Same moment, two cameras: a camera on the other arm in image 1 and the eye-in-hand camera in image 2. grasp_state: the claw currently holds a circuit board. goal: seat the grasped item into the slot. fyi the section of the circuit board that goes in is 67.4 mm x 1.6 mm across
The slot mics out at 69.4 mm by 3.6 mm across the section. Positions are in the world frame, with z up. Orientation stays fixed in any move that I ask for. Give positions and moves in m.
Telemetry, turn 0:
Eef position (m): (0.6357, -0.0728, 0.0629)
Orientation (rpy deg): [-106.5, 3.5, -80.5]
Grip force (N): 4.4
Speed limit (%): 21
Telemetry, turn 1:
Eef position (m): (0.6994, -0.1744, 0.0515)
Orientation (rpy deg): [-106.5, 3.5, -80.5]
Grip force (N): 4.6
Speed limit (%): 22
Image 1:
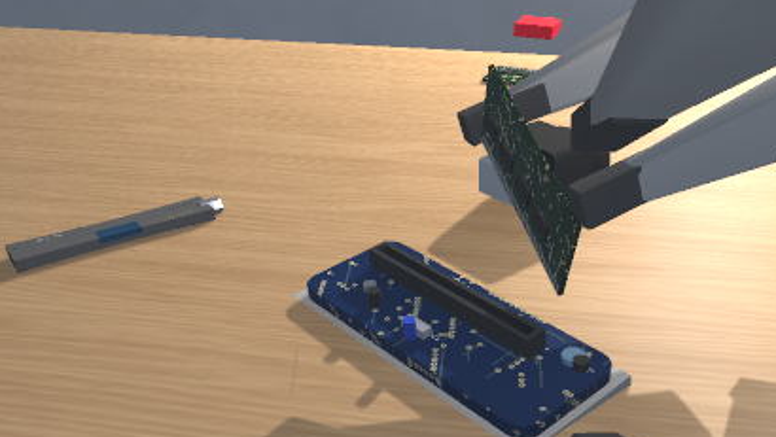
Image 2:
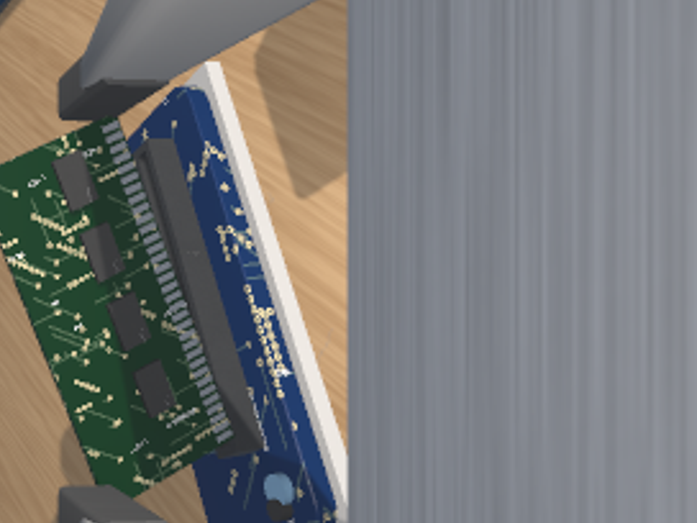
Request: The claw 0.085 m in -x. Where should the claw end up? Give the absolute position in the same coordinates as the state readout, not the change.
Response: (0.6144, -0.1744, 0.0515)
